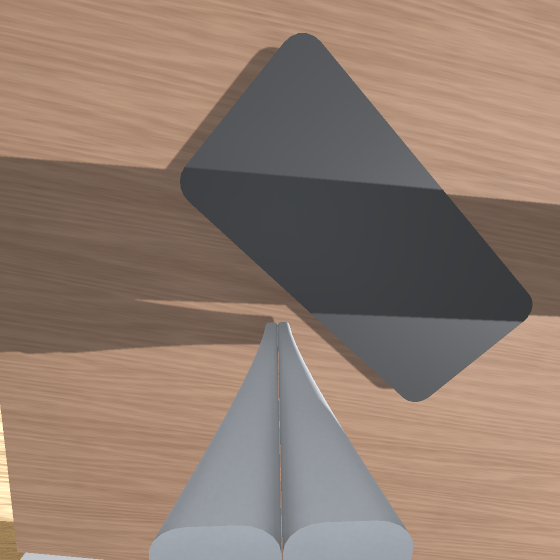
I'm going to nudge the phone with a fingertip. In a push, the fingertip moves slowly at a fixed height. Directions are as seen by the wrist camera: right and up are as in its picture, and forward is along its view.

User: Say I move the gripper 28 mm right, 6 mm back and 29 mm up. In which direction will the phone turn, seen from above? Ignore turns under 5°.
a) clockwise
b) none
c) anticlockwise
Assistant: b

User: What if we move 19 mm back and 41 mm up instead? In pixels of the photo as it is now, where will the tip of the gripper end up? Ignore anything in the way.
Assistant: [277, 248]
